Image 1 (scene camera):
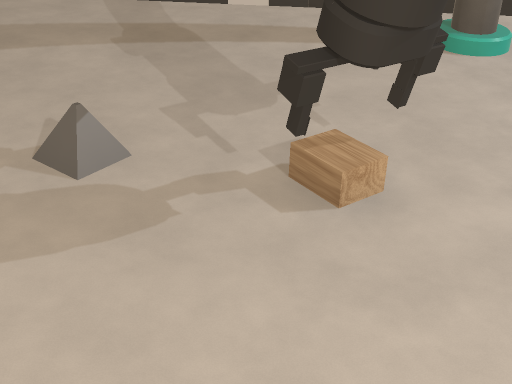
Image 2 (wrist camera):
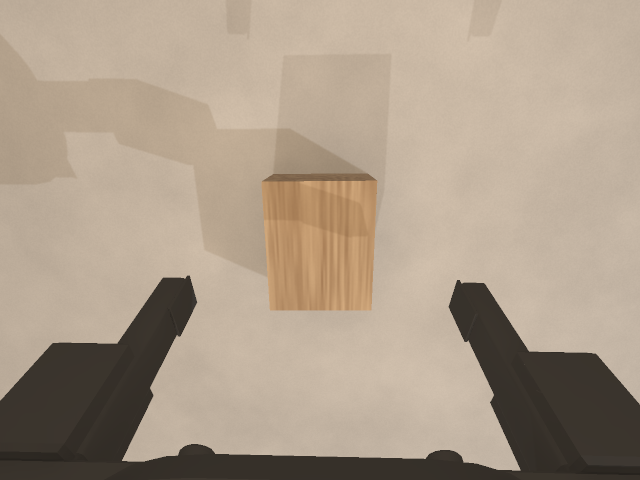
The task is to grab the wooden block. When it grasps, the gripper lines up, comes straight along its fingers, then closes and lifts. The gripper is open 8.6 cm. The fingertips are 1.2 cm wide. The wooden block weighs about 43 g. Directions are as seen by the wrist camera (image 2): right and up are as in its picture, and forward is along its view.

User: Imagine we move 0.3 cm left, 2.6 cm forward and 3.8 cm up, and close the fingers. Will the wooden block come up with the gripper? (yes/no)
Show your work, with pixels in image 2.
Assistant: Open fingertips: [212, 187] and [419, 190]
Their height above the table: 2.0 cm
Way in: clear.
The fingers overlap it by 1.1 cm from their tips.
Width at the pads: 4.4 cm
Once gripped, the pads press on it head-on.
Weight: about 43 g
Center of mass: [320, 239]
The pads can hold that.
Answer: yes

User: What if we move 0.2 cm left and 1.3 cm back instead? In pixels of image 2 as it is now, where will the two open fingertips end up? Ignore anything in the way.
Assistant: [169, 295] and [464, 301]
